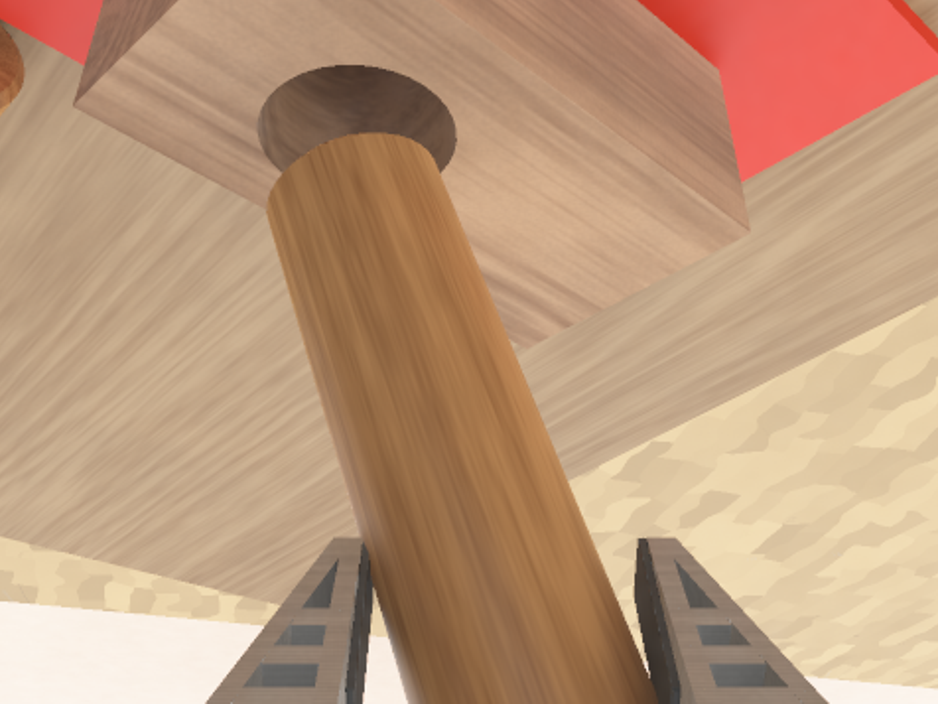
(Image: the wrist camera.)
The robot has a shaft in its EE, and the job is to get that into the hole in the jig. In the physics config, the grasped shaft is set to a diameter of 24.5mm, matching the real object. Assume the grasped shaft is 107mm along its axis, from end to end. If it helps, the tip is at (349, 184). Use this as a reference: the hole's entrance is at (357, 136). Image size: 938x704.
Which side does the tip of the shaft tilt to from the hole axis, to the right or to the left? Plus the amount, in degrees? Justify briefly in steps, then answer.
Tip at (349, 184)
50 mm back along its center line: (462, 506)
If it were straight, that would be at (323, 524)
The difference has a component of 137.8 px to the right
At about 8.77 px/mm, that's 137.8 / 8.77 = 15.7 mm
Its rear end leans asin(15.7 / 50) = 18° that way, so its tip points to the left
So: 18 degrees left

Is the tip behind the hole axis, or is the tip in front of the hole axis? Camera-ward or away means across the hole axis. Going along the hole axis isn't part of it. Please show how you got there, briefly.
Tip at (349, 184), hole at (357, 136)
Gap along the axis ≈ 11.0 mm
Pushed straight in, it lands at (354, 126)
Its miss has a component of 9.8 px toward the viewer
Scale that way ≈ 4.6 px/mm
Offset = 9.8 / 4.6 = 2.1 mm
So: In front

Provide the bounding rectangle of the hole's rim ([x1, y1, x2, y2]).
[257, 65, 456, 199]

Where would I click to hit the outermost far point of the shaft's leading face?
(347, 230)

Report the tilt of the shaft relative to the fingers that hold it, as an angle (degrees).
34

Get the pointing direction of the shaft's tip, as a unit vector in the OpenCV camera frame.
[-0.31, -0.76, 0.57]
